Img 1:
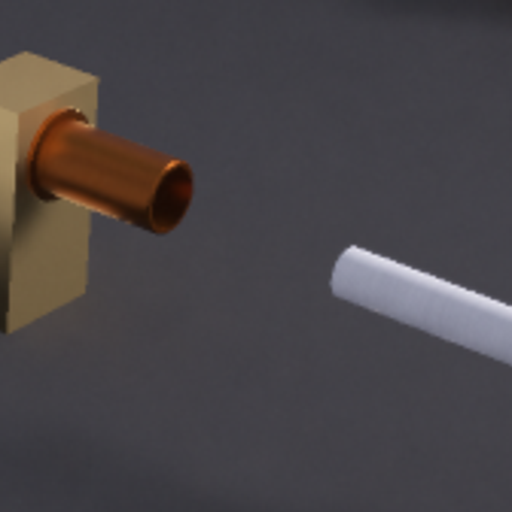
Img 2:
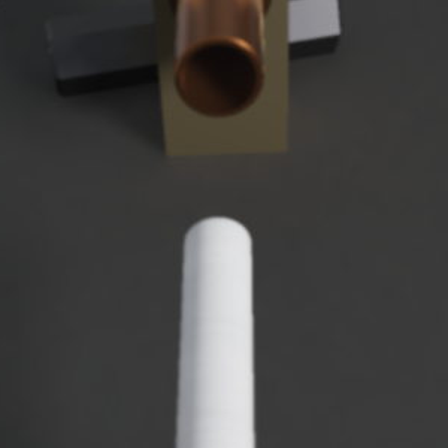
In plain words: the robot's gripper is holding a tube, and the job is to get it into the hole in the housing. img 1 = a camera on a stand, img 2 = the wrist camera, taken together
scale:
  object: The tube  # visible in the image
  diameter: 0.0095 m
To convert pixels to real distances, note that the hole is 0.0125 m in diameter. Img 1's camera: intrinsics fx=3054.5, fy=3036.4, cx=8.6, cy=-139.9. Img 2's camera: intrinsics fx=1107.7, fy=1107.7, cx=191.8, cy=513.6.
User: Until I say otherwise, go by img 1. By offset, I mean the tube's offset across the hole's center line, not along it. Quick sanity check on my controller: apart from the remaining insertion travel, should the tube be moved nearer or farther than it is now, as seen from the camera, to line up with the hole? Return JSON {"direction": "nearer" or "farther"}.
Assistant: {"direction": "nearer"}
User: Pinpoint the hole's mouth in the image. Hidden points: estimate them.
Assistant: (172, 198)
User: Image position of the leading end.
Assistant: (346, 271)
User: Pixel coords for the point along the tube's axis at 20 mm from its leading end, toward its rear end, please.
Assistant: (440, 308)
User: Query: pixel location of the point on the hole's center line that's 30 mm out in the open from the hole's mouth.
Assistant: (303, 248)
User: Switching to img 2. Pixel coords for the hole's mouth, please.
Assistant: (218, 79)
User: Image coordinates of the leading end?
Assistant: (217, 244)
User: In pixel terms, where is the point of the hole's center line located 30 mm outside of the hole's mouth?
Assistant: (217, 195)
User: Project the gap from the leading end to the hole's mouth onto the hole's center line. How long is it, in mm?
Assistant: 39.4 mm
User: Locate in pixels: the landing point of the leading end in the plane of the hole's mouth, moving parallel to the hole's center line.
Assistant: (219, 86)
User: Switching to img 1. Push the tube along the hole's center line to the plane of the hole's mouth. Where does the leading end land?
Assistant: (171, 204)
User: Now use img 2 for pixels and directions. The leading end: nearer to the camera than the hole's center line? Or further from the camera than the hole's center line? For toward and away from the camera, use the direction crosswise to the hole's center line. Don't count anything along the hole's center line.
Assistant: Further
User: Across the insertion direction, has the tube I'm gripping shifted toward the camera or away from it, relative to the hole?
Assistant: It has shifted away from the camera.
